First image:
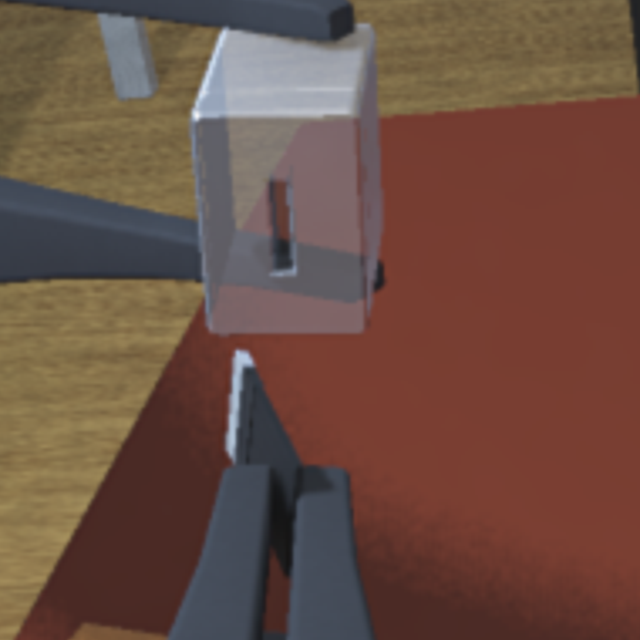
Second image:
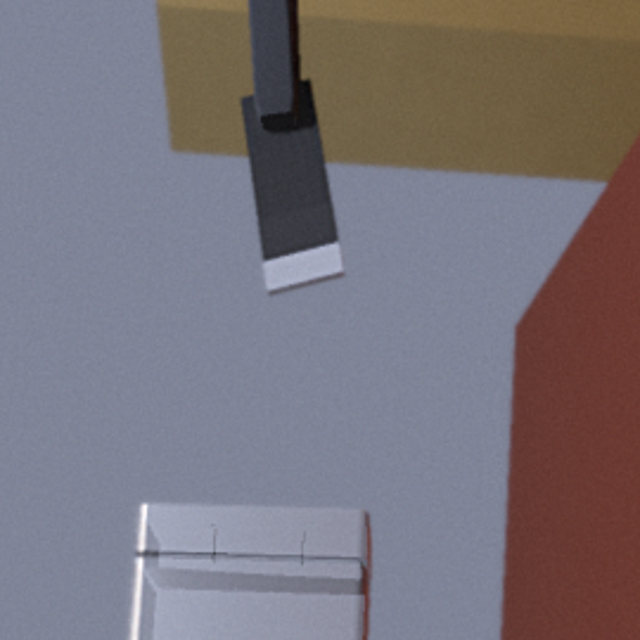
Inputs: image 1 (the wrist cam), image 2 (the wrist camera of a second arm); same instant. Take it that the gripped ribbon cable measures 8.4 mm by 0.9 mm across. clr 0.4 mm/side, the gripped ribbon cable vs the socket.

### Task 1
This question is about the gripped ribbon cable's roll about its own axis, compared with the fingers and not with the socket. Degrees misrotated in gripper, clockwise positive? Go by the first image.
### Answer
+5.1°
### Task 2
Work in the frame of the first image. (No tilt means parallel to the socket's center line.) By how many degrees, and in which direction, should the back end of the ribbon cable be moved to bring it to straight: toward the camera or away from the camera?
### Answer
14.9°, away from the camera
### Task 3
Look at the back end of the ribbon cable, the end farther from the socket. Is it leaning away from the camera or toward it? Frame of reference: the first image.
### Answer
Toward it
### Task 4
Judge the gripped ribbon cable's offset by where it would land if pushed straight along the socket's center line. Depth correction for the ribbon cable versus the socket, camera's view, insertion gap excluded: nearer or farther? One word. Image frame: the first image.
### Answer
nearer
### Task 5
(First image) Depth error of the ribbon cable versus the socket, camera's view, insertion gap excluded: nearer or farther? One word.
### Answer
farther
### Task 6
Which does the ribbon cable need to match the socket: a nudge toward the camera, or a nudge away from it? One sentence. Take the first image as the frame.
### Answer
It needs a nudge toward the camera.
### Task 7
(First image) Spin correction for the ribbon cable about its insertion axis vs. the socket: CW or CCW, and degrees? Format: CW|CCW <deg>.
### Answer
CCW 9.2
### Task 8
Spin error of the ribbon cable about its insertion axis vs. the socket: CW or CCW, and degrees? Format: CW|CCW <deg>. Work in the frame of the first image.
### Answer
CW 9.2
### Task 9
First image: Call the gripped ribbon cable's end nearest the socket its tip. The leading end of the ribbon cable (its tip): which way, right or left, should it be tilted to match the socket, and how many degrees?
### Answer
Right, 11.8°
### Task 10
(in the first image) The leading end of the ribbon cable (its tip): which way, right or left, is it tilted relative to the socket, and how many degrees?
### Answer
Left, 11.8°
